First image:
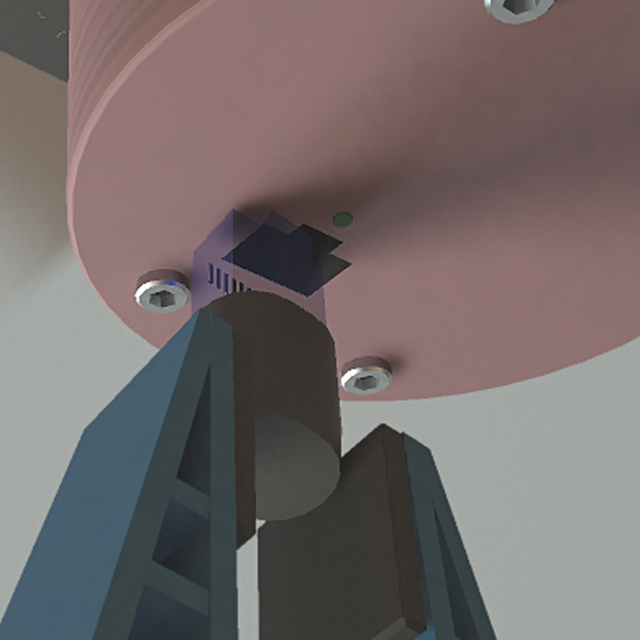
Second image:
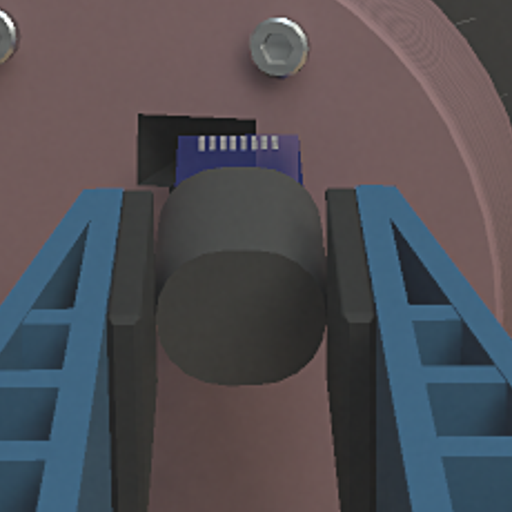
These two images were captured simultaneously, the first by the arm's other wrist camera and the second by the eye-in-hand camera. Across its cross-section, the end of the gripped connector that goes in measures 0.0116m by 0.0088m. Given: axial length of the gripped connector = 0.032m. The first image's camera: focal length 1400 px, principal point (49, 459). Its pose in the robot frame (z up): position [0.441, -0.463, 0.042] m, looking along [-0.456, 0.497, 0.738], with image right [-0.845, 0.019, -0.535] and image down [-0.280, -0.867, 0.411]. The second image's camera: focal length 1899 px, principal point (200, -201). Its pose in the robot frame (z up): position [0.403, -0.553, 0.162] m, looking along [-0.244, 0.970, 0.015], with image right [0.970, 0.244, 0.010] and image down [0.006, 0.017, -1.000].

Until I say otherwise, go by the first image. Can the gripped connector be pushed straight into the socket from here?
Not yet. Swing the gripped connector's rear end 17.9 degrees further from the camera, pivoting on its leading end. Shift the gripped connector 3 mm to the right and 4 mm further from the camera. Then slide it straight in.
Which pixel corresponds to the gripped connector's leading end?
(257, 257)
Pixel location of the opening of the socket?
(287, 261)
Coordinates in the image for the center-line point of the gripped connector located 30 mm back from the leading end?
(261, 451)
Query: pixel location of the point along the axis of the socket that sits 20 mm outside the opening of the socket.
(300, 421)
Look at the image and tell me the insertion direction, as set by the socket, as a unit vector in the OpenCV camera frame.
[0.02, -0.87, 0.50]
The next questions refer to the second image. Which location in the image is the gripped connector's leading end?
(238, 166)
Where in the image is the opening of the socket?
(196, 152)
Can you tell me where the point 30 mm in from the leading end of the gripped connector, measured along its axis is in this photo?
(240, 307)
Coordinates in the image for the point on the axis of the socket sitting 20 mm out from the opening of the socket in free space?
(140, 189)
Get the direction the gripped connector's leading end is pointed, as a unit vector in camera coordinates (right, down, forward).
[0.01, -0.19, 0.98]
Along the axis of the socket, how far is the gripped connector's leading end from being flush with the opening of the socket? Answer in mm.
2 mm
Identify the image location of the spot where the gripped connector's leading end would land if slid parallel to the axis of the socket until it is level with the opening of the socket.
(243, 162)
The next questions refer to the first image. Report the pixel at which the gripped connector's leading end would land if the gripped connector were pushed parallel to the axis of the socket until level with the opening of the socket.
(256, 241)
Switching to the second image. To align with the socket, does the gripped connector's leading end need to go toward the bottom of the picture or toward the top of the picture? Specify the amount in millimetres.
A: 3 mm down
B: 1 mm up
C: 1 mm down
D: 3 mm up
B
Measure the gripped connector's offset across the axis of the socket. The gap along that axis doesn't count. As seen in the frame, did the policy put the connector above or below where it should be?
Below
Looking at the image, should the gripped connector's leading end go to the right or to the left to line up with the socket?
Left
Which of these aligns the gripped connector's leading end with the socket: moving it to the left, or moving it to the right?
Left
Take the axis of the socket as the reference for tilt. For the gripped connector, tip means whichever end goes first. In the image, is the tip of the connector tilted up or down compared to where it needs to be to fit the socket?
up
